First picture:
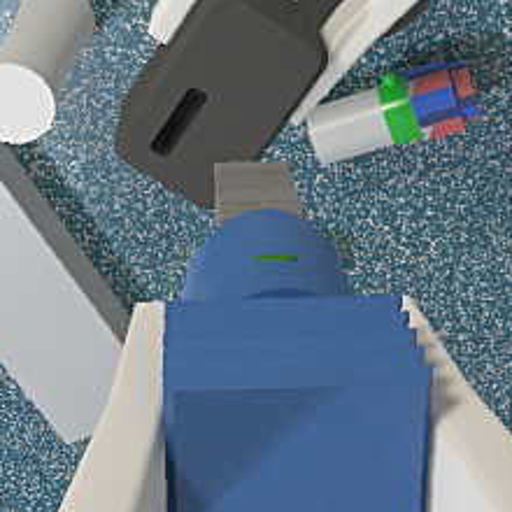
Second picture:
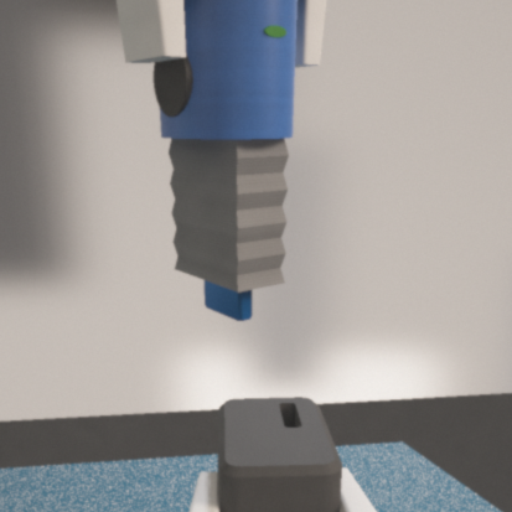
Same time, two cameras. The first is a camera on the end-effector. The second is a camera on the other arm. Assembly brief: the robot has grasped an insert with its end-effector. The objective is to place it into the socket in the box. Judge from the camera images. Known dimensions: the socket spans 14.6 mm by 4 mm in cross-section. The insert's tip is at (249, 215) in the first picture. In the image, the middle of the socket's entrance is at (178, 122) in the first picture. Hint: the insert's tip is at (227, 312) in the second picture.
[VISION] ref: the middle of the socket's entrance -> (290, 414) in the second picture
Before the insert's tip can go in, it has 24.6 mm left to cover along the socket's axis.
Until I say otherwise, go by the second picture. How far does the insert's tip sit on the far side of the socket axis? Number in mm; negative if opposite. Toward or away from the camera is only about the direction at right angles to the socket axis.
-1.5
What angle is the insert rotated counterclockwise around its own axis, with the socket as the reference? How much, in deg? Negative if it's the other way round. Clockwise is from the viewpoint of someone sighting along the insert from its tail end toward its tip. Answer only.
34
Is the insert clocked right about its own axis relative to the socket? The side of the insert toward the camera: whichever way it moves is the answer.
Yes
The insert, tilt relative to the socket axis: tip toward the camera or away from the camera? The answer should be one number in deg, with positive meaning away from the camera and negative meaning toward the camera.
4
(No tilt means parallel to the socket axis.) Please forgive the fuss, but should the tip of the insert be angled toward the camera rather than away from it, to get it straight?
Yes
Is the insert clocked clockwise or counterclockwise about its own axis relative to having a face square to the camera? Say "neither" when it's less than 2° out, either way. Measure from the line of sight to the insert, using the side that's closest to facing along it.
Counterclockwise
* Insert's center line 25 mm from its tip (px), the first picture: (260, 280)
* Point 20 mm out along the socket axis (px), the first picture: (175, 164)
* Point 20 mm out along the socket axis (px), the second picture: (291, 331)
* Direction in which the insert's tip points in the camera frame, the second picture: [0.01, 0.90, 0.44]
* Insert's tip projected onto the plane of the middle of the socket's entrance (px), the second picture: (230, 417)
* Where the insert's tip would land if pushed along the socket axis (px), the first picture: (244, 159)
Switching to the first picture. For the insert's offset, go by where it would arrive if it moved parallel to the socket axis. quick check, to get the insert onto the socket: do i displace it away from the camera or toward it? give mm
toward the camera, 7.3 mm
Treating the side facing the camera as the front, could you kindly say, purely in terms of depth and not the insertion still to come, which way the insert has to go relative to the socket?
Toward the front
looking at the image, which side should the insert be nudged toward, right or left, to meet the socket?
left
